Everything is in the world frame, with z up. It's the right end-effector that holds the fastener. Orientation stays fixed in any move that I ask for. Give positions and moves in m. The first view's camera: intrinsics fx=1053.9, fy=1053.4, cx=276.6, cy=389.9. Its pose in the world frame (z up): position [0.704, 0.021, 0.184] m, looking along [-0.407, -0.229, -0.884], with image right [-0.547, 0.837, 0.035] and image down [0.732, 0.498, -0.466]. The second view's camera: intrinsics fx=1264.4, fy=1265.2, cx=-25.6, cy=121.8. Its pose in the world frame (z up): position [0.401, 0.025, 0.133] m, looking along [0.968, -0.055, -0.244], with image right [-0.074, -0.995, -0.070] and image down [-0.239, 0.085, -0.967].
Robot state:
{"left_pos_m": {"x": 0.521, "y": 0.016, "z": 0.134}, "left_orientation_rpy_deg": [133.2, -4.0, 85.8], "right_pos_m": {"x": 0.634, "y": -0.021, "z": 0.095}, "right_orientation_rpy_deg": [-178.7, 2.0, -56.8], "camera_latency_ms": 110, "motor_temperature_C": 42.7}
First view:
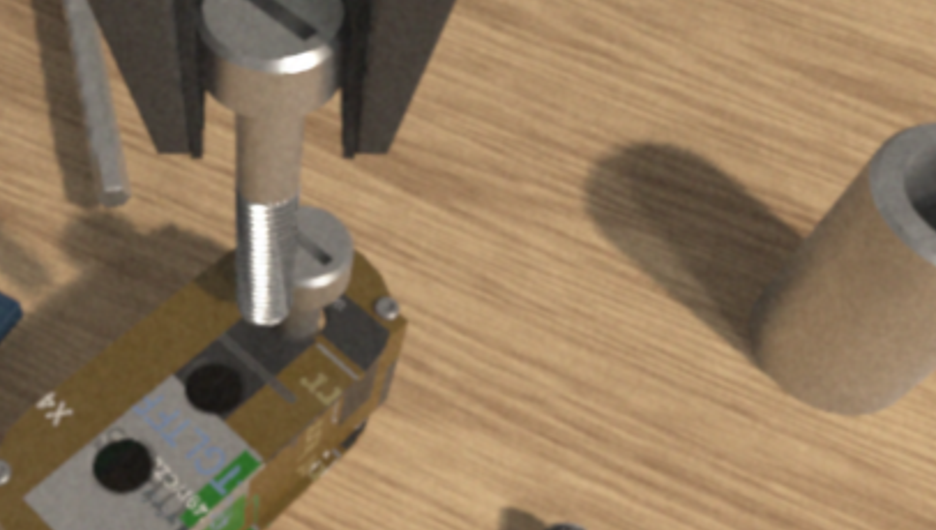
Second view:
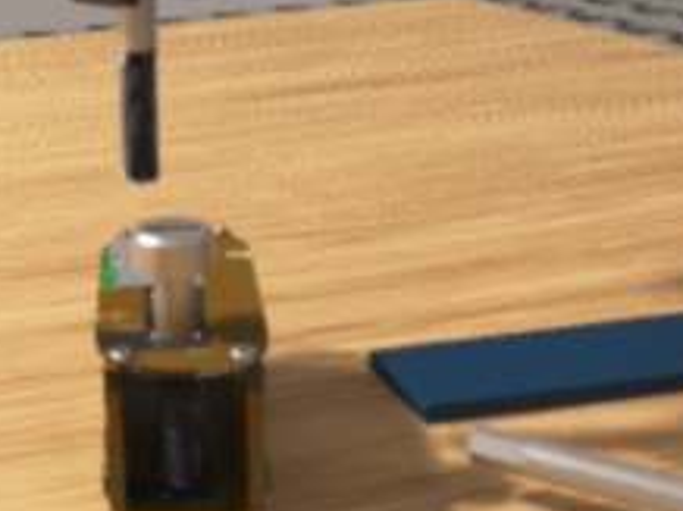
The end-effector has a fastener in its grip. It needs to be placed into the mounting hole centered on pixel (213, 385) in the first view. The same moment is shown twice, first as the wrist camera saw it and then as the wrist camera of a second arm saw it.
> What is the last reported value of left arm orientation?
[133.2, -4.0, 85.8]

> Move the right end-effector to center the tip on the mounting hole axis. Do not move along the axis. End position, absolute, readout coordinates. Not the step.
{"x": 0.638, "y": -0.028, "z": 0.095}
